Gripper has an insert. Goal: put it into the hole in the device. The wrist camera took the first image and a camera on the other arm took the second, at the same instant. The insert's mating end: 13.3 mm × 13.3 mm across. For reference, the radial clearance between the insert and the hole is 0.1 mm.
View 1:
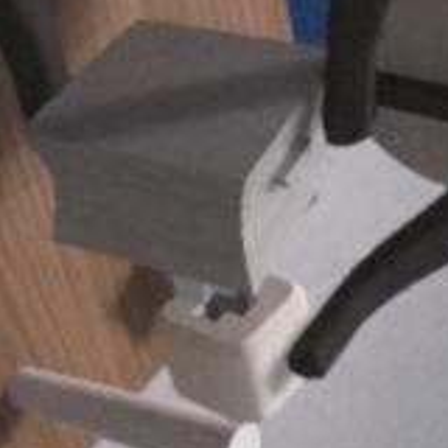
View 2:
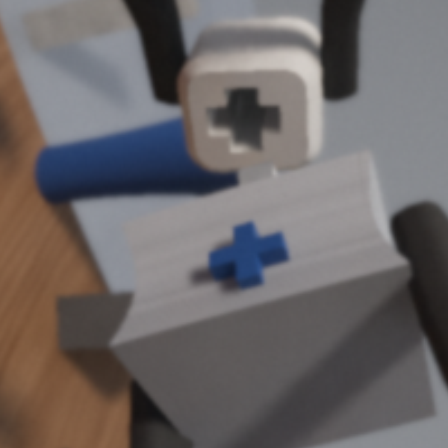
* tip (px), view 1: [207, 277]
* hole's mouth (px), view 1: [224, 297]
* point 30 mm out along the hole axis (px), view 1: [197, 169]
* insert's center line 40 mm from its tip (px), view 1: [183, 93]
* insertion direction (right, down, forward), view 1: [0.10, 0.66, 0.74]
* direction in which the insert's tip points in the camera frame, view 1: [0.00, 0.56, 0.83]
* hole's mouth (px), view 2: [243, 120]
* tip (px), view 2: [265, 192]
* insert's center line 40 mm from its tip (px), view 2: [291, 378]
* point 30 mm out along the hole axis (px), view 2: [221, 219]
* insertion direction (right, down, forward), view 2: [0.00, -0.74, 0.67]
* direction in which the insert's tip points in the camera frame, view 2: [-0.16, -0.77, 0.62]
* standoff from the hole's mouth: 1.24 cm
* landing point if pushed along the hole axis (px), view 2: [271, 154]
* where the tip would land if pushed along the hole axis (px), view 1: [218, 327]

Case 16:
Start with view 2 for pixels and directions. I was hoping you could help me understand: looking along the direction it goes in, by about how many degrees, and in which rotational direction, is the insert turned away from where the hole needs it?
13° counterclockwise

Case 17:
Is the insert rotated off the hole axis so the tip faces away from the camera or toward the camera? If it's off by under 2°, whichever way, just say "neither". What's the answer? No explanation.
neither

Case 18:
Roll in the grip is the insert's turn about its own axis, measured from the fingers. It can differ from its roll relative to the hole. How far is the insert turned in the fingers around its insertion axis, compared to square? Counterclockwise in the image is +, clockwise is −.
-22°

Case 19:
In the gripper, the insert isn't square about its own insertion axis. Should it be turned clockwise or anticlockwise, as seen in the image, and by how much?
anticlockwise, 22°

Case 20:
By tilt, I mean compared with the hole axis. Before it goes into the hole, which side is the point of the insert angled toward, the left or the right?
It's angled toward the left.

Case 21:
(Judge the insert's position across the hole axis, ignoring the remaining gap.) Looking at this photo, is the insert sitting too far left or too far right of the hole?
It's sitting too far right.

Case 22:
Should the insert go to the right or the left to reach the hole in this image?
The left

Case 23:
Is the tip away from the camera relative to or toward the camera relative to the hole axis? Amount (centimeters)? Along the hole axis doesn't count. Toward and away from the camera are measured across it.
away, 0.64 cm

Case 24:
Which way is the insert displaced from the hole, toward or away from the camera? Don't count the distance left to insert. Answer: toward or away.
away
